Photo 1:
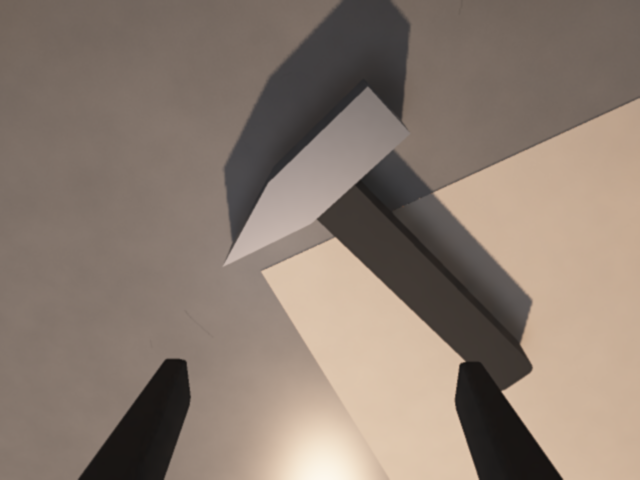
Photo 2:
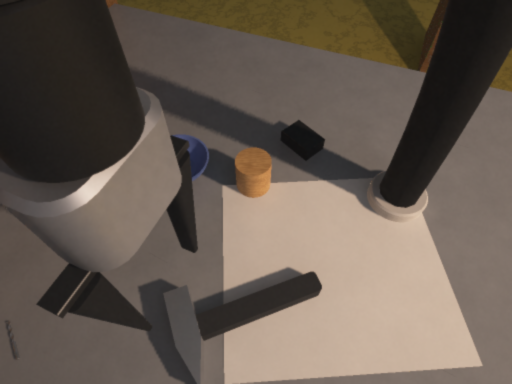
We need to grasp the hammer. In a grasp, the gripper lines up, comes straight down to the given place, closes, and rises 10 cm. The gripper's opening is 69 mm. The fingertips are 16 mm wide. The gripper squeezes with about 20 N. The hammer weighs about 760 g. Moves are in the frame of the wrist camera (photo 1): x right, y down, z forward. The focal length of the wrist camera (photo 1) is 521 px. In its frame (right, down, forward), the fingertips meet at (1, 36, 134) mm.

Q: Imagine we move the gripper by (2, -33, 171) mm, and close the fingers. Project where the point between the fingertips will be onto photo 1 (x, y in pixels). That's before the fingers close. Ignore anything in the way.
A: (324, 245)

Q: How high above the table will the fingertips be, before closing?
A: 5 mm

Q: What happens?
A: A finger hits the hammer on the way in.
